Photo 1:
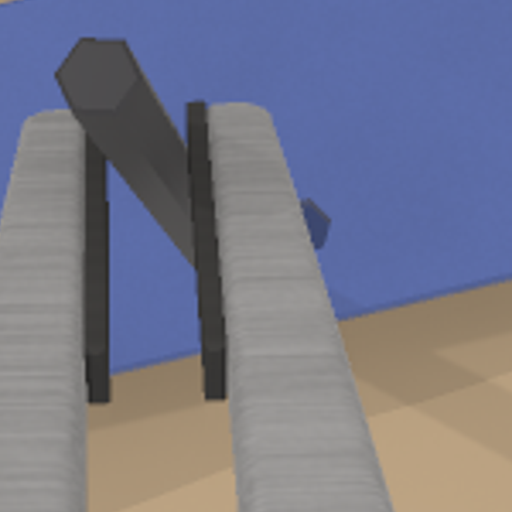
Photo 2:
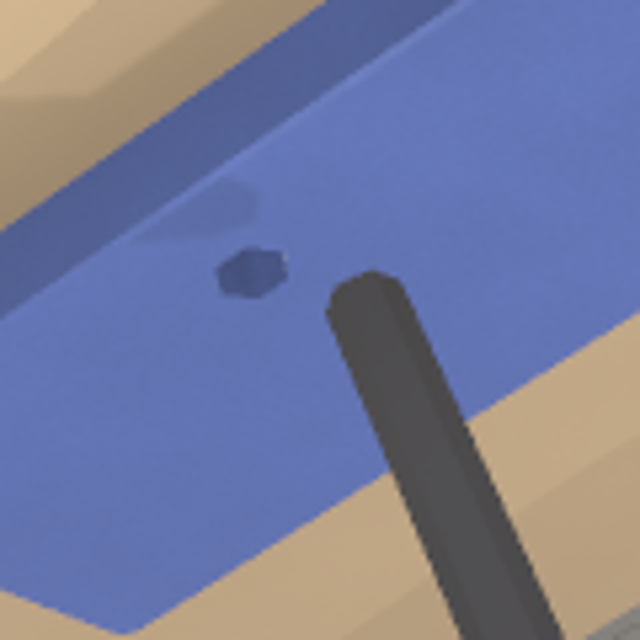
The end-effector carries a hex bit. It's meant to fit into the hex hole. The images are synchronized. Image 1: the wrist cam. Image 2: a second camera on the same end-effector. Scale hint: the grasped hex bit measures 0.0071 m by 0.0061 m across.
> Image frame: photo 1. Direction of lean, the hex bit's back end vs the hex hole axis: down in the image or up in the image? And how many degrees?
5° up
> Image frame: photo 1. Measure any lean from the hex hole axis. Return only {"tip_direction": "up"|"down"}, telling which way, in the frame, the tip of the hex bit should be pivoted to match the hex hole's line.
{"tip_direction": "up"}
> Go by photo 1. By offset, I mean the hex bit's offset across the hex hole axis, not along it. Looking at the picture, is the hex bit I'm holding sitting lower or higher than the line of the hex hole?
lower
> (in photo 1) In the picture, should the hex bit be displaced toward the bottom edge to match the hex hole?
No
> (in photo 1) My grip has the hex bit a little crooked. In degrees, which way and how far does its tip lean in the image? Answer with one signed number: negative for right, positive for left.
-3°
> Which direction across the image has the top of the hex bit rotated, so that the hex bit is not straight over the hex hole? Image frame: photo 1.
Left
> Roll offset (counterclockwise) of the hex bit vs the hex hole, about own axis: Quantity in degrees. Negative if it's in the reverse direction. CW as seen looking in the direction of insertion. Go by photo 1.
-19
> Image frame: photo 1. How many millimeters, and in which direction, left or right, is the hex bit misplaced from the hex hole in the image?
9.9 mm, left
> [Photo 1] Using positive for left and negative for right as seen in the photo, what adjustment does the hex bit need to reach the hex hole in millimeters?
-9.9 mm
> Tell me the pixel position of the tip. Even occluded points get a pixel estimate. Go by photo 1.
(218, 253)
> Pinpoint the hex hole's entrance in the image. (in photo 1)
(302, 226)
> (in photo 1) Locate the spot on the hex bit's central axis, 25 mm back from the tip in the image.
(190, 212)
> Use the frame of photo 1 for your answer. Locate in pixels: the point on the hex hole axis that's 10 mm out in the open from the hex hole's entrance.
(301, 218)
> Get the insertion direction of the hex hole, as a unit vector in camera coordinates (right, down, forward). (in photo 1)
[0.17, 0.16, 0.97]
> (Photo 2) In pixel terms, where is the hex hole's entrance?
(252, 273)
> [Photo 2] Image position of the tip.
(361, 293)
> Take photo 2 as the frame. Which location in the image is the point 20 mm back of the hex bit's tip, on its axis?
(443, 480)
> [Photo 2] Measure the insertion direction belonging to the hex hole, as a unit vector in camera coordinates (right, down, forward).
[-0.34, -0.73, 0.59]
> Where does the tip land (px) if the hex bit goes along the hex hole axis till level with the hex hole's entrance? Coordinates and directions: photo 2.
(331, 202)
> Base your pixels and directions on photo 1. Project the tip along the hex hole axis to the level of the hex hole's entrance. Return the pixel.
(222, 260)
